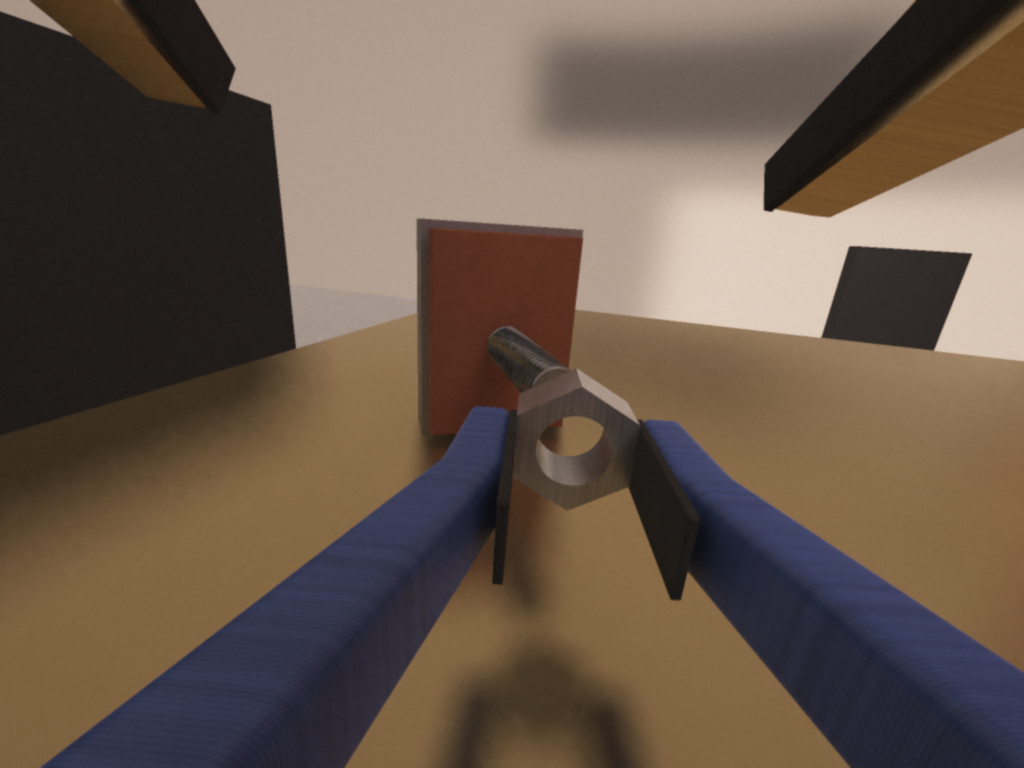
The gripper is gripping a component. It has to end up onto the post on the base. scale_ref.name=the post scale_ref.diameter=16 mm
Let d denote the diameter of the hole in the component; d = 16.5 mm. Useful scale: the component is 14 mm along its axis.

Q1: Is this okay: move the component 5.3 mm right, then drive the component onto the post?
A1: No. Swing the component's tail end 19 deg right, pivoting on its leading end. Then make that move, and guide it straight on.
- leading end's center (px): (569, 425)
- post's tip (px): (555, 392)
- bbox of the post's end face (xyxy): [531, 368, 577, 414]
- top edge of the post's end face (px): (556, 368)
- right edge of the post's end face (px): (577, 389)
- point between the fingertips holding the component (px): (572, 444)
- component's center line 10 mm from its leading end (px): (572, 444)
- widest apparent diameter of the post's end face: 49 px
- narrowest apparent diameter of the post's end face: 42 px
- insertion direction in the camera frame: [-0.28, -0.34, 0.90]
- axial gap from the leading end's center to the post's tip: 22.6 mm
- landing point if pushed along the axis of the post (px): (538, 393)
